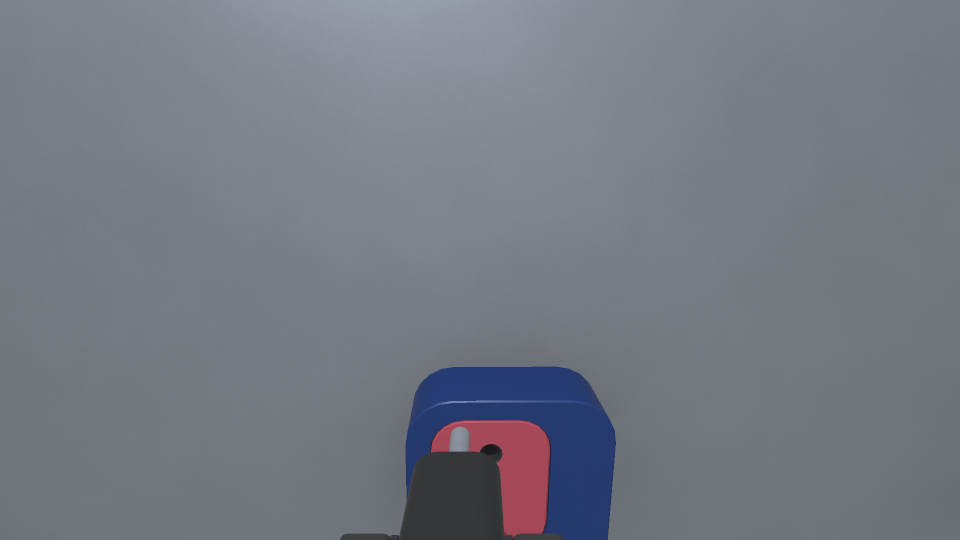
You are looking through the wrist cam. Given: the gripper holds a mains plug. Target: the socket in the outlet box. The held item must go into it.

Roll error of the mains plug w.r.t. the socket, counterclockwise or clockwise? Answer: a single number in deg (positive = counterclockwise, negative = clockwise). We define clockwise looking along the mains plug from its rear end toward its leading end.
1
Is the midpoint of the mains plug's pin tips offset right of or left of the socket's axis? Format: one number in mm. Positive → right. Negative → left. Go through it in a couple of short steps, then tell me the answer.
Leading end at (460, 470), socket at (490, 487)
Gap along the axis ≈ 8.7 mm
Pushed straight in, it lands at (460, 449)
Its miss has a component of 27.7 px left
Scale that way ≈ 3.98 px/mm
Offset = 27.7 / 3.98 = 7.0 mm
Answer: -7.0
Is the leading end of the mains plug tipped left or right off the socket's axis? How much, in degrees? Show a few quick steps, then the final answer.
Leading end at (460, 470)
10 mm back along its center line: (458, 500)
If it were straight, that would be at (460, 500)
The difference has a component of 1.8 px left
At about 4.73 px/mm, that's 1.8 / 4.73 = 0.4 mm
Its rear end leans asin(0.4 / 10) = 2° that way, so its leading end points right
Answer: 2° right
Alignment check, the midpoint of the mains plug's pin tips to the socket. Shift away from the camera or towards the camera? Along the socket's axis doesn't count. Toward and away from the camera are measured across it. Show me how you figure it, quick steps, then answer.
Leading end at (460, 470), socket at (490, 487)
Gap along the axis ≈ 8.7 mm
Pushed straight in, it lands at (460, 449)
Its miss has a component of 40.0 px towards the camera
Scale that way ≈ 3.52 px/mm
Offset = 40.0 / 3.52 = 11.4 mm
Answer: away
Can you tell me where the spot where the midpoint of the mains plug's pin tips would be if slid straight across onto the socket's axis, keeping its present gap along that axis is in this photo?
(492, 511)
